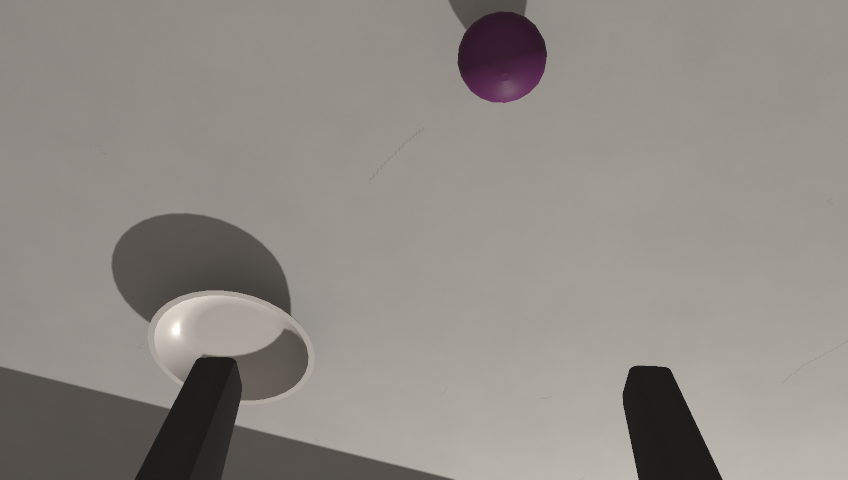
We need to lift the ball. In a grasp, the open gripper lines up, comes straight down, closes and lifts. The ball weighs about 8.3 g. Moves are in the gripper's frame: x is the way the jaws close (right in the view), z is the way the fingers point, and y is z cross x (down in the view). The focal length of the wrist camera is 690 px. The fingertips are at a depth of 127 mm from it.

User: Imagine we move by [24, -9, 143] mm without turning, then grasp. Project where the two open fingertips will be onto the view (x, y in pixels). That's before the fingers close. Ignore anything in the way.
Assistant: [403, 34] and [613, 36]

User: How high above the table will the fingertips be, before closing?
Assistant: 10 mm

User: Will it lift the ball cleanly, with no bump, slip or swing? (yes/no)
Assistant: yes
